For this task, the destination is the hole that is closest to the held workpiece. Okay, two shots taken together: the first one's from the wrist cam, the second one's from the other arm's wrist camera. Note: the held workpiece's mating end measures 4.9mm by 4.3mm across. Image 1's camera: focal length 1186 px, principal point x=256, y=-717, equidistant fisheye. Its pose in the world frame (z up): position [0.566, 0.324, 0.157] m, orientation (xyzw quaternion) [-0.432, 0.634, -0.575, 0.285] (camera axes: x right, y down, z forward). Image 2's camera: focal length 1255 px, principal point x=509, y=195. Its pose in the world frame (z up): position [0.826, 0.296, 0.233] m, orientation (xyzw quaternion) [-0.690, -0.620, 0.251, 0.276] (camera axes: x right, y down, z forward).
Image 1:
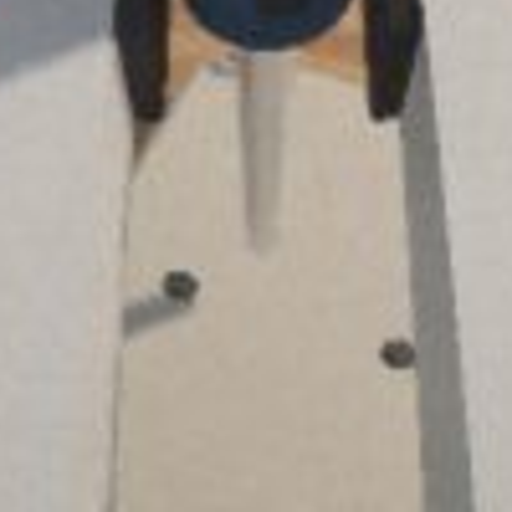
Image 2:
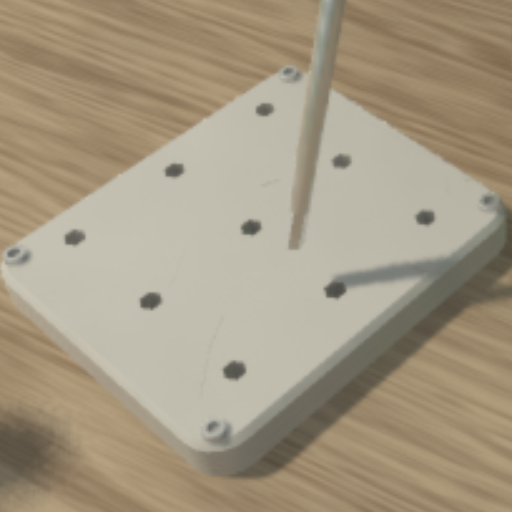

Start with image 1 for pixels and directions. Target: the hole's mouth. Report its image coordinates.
x=180, y=285
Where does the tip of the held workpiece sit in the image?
x=262, y=239
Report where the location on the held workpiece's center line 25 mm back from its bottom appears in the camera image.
x=264, y=178
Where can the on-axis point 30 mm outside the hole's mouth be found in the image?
x=206, y=159
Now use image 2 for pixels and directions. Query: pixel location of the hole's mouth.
x=335, y=289
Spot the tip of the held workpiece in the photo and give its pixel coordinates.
x=292, y=244
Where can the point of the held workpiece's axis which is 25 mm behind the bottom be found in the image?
x=308, y=150
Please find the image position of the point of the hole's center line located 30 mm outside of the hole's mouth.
x=320, y=199
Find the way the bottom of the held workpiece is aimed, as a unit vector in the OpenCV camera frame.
[-0.23, 0.82, 0.53]
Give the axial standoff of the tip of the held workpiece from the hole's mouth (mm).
13
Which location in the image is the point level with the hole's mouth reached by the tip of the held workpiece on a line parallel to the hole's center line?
x=299, y=280
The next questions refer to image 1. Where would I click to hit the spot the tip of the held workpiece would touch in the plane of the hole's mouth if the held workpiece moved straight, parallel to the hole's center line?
x=249, y=286
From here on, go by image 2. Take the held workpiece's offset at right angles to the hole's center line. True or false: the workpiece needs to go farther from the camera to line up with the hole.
False
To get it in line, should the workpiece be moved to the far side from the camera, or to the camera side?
To the camera side, 5 mm.
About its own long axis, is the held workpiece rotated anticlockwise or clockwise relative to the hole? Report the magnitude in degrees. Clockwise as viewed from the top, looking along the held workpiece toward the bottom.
Unclear from this view: probably between 4° clockwise and 32° anticlockwise. A closer look or another angle would help.
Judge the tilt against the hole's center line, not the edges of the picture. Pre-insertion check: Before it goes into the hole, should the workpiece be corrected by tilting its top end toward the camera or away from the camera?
Its top end should be tilted 10° toward the camera.
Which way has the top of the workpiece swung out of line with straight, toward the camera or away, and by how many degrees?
Away from the camera, 10°
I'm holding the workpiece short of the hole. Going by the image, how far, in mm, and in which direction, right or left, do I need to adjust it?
8 mm, right
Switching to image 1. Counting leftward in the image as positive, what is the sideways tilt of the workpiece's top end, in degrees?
5°
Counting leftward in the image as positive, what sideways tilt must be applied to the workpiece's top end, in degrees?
-5°
